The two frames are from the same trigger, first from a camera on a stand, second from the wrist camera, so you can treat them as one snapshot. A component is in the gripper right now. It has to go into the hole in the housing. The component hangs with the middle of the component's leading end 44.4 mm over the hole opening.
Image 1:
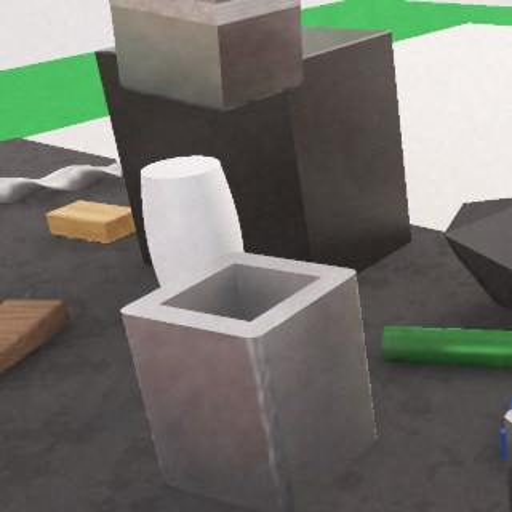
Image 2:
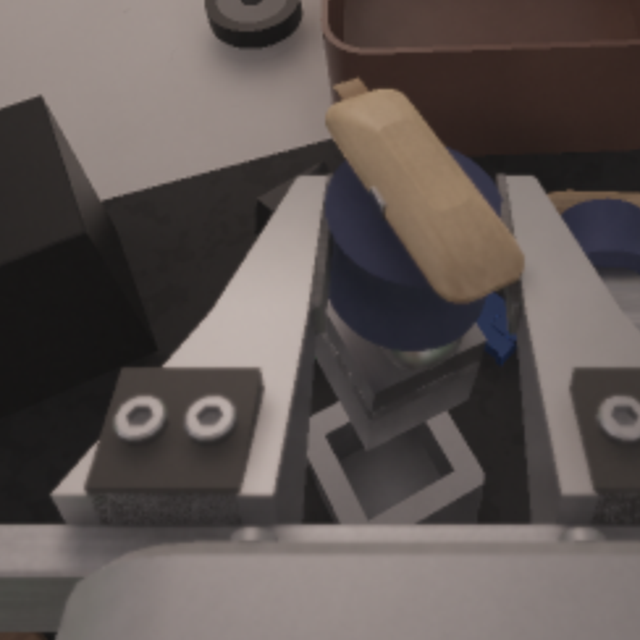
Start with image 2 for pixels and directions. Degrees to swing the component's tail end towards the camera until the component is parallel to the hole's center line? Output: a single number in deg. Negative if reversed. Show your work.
Tip at (390, 379)
50 mm back along its center line: (410, 247)
If it were straight, that would be at (378, 263)
The difference has a component of 13.4 px farther from the camera
At about 4.91 px/mm, that's 13.4 / 4.91 = 2.7 mm
Its tail end leans asin(2.7 / 50) = 3° that way, so its tip points closer to the camera
Answer: +3
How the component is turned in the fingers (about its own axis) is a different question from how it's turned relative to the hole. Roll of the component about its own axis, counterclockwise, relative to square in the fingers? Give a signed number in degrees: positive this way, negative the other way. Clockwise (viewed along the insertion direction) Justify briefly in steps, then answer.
Across its tip, its midline runs from (342, 402) to (435, 357)
Square in the fingers, that would run from (336, 377) to (443, 381)
So it's rolled about 30° counterclockwise
Answer: +30
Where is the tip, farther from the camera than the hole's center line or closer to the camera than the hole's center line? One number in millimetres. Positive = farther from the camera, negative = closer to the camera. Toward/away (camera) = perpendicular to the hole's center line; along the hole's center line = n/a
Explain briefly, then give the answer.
Image 2: tip at (390, 379), hole at (388, 452)
Image 1: tip at (214, 87), hole at (241, 290)
Let g be the gap along the axis, d the offset away from image 2's camera, and s the offset to the right in image 2
s ≈ 2.2 mm
In image 2 it looks 15.3 mm out along the axis: 0.32 g + 0.95 d - 0.01 s = 15.3
In image 1 it looks 40.7 mm out along the axis: 0.93 g + 0.16 d - 0.34 s = 40.7
Solving: g = 44.4 mm, d = 1.2 mm
Answer: +1.2
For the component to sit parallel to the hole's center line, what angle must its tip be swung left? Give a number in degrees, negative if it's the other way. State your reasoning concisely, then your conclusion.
Tip at (390, 379)
50 mm back along its center line: (410, 247)
If it were straight, that would be at (378, 263)
The difference has a component of 33.0 px right
At about 5.74 px/mm, that's 33.0 / 5.74 = 5.7 mm
Its tail end leans asin(5.7 / 50) = 7° that way, so its tip points left
Answer: -7
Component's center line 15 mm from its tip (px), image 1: (208, 9)
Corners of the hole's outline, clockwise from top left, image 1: (158, 304), (234, 262), (321, 276), (250, 321)
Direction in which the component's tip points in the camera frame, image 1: [-0.07, 0.85, 0.51]
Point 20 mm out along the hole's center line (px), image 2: (385, 425)
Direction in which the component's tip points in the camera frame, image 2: [-0.09, 0.63, 0.77]
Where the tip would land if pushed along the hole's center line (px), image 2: (396, 447)
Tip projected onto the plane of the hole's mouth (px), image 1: (251, 291)
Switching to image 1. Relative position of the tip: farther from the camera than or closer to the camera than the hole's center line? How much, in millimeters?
Closer, 1.5 mm
